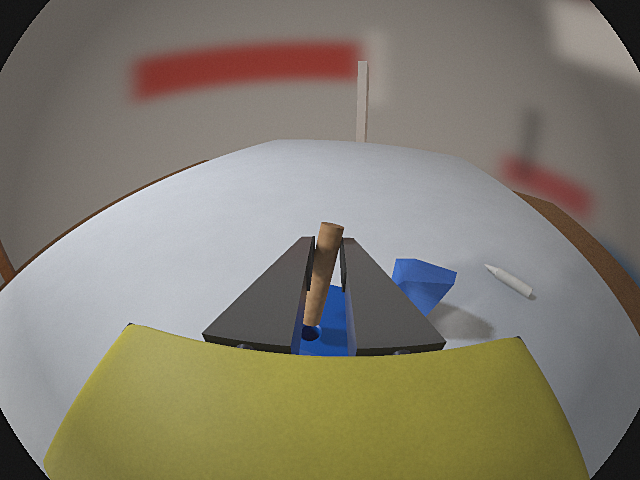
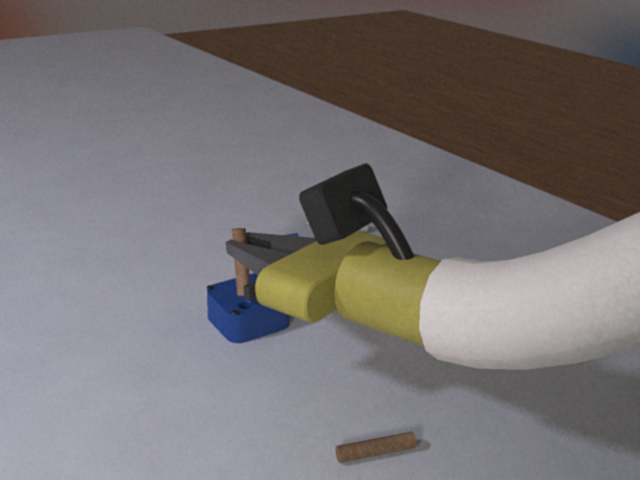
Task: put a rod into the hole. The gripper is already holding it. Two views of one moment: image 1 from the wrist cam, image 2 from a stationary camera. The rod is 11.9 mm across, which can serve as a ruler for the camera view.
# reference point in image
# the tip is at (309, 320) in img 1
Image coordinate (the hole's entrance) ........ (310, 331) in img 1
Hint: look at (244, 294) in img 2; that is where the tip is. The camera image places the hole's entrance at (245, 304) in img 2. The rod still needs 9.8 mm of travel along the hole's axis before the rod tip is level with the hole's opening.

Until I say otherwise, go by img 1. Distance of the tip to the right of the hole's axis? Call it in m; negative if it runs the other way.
0.000
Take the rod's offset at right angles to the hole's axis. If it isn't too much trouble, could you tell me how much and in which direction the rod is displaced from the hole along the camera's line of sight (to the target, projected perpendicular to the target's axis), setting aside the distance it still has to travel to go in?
2 mm away from the camera
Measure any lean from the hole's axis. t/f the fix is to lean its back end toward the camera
true
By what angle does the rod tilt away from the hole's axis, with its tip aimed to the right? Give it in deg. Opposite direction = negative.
-13
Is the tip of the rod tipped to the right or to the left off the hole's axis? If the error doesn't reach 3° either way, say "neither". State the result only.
Left
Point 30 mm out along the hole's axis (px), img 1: (308, 298)
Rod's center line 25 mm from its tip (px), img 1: (319, 282)
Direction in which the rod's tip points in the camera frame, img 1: [-0.21, 0.95, 0.23]
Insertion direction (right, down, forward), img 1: [0.00, 0.85, 0.52]
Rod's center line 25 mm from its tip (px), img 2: (241, 265)
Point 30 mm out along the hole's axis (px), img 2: (245, 274)
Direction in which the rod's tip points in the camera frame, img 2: [0.07, 0.99, 0.11]
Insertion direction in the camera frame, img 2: [-0.04, 0.89, 0.45]
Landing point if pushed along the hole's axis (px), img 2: (244, 303)
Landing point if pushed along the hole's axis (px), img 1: (310, 329)
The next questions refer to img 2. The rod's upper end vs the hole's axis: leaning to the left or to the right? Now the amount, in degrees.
5° left
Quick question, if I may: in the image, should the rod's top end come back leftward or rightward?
It should come back 5° rightward.
